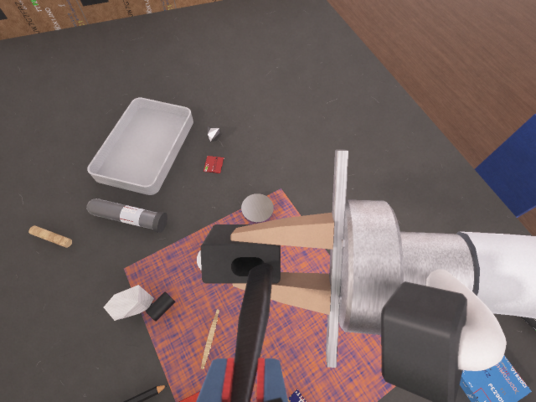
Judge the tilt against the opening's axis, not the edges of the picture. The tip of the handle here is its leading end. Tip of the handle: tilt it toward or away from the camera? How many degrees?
Away, 7°

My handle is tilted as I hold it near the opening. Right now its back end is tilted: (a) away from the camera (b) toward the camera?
a

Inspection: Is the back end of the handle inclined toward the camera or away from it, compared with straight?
The back end is inclined 7° away from the camera.

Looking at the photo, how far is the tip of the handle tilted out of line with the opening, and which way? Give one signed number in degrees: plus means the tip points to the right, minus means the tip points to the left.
3°

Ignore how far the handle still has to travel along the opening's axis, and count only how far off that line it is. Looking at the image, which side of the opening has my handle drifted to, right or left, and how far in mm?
Right, 7.9 mm

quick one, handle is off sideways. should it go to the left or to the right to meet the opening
to the left

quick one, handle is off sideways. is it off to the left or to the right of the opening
to the right

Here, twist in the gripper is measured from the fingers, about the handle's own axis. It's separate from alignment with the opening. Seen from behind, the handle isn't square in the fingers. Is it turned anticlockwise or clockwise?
anticlockwise

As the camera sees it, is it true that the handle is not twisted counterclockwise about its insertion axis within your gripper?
No

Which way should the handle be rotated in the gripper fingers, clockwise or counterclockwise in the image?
Clockwise

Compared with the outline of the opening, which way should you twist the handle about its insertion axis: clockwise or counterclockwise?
Twist it clockwise.
